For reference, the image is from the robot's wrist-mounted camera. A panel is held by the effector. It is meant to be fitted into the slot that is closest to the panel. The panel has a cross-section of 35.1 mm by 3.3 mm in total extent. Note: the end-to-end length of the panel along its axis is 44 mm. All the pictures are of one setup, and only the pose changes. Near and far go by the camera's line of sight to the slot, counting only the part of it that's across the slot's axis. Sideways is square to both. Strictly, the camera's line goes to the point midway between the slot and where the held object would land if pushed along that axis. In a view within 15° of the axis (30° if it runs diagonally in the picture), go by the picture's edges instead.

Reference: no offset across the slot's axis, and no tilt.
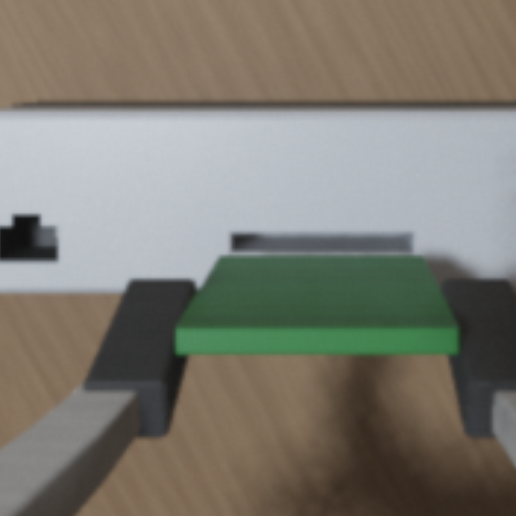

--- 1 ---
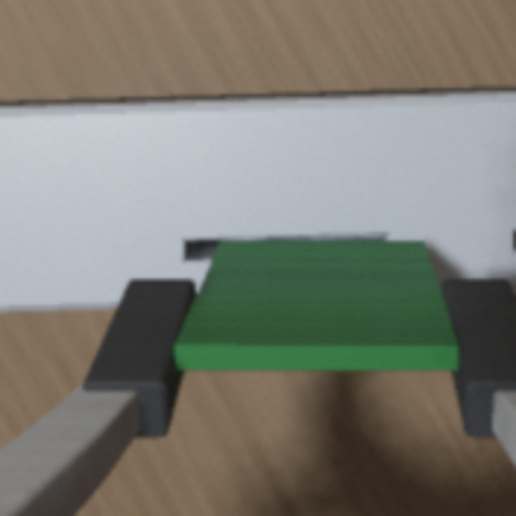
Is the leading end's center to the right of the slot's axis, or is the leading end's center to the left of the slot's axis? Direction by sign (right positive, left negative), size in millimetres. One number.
+6.3
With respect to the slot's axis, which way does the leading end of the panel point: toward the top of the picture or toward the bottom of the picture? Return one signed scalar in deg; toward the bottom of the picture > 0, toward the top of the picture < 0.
-7
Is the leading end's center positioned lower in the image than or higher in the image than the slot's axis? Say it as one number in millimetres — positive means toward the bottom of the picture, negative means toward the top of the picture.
-0.1
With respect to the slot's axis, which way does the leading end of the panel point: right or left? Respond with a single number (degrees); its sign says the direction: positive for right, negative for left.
0
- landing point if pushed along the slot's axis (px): [322, 247]

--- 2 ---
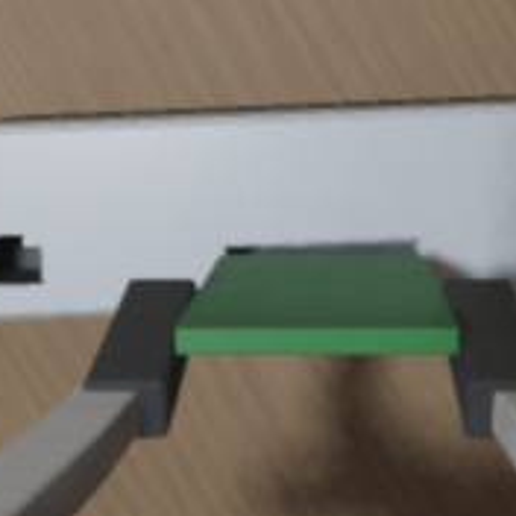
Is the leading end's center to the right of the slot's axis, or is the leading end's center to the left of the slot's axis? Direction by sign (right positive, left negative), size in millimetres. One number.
-0.1
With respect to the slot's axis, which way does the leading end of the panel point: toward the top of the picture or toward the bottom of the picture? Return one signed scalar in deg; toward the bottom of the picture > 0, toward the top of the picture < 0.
0
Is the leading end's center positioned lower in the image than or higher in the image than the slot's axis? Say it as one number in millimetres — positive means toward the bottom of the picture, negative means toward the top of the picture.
+0.1
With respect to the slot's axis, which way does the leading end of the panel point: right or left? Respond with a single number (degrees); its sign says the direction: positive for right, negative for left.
0
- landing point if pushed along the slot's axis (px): [321, 253]

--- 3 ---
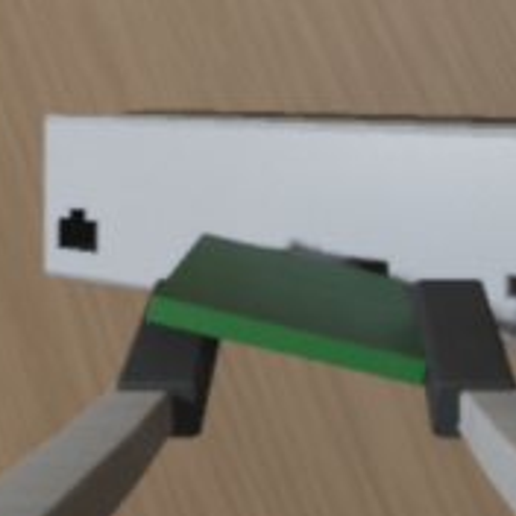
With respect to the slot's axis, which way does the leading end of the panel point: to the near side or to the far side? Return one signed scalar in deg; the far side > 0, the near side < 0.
+28
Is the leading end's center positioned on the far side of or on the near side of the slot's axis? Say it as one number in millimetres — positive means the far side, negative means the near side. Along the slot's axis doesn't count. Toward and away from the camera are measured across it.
-6.0
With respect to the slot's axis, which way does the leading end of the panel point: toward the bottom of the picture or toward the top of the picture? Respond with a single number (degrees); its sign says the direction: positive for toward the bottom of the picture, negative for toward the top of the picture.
-11
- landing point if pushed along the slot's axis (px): [328, 255]

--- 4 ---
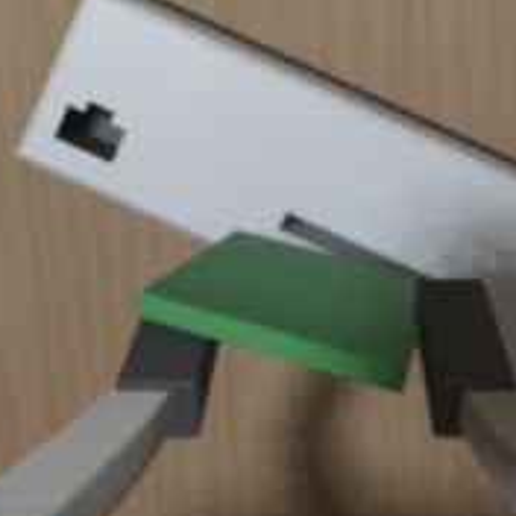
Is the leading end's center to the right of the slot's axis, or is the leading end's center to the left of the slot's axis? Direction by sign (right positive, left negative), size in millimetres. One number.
-6.7
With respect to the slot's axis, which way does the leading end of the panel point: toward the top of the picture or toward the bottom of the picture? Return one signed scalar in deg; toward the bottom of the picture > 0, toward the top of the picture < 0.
+3
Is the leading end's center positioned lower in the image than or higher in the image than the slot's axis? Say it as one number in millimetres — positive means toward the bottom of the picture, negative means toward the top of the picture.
-3.1
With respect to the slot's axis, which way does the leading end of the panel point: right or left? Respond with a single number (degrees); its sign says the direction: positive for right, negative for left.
+9
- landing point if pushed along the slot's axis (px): [332, 244]

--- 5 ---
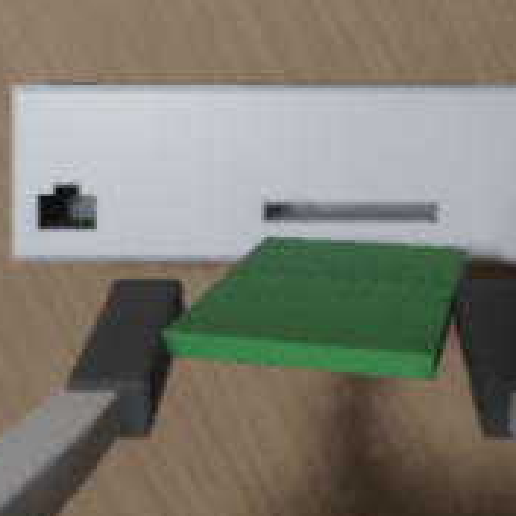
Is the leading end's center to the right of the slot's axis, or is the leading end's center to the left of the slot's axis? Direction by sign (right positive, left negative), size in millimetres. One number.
+1.7
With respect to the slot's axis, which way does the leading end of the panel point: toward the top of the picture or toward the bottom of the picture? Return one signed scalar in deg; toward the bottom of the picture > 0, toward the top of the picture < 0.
-7
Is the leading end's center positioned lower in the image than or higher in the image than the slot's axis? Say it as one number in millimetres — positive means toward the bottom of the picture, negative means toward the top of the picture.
+2.6
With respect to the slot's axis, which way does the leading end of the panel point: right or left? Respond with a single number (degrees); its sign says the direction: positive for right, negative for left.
+14
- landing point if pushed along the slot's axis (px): [359, 225]

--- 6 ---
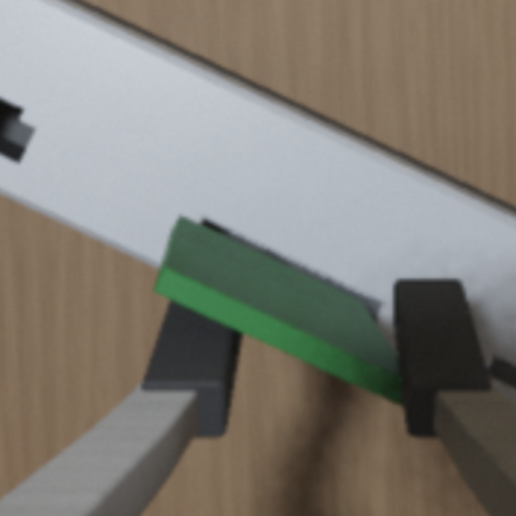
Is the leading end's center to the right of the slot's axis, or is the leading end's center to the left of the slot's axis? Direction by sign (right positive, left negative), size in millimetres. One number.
-3.6
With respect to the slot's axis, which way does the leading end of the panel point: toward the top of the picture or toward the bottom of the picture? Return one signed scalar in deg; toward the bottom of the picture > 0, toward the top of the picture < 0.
0
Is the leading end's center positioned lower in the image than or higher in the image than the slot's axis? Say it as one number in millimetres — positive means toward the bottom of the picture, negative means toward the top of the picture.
-1.8
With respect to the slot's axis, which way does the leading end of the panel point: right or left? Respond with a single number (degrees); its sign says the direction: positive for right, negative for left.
-7
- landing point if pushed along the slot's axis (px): [268, 260]

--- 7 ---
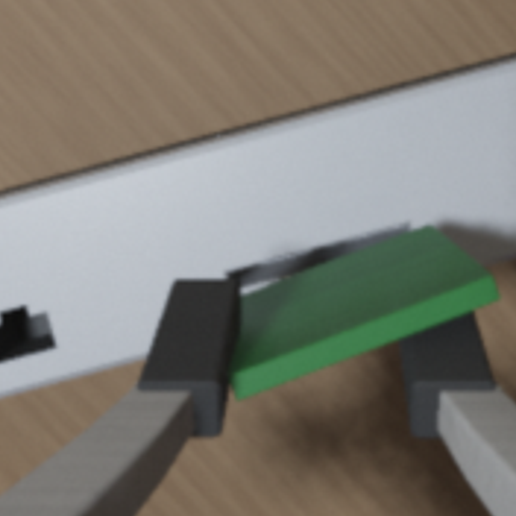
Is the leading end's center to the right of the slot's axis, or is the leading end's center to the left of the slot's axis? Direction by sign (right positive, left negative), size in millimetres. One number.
+3.0
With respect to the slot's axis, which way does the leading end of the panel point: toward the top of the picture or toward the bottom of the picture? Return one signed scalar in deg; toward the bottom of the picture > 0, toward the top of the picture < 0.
+1
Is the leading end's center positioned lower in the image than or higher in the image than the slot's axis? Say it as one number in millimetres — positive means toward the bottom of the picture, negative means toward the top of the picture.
-0.5
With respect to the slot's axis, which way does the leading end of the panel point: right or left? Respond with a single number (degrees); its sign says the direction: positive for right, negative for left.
-3
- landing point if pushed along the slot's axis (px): [336, 254]
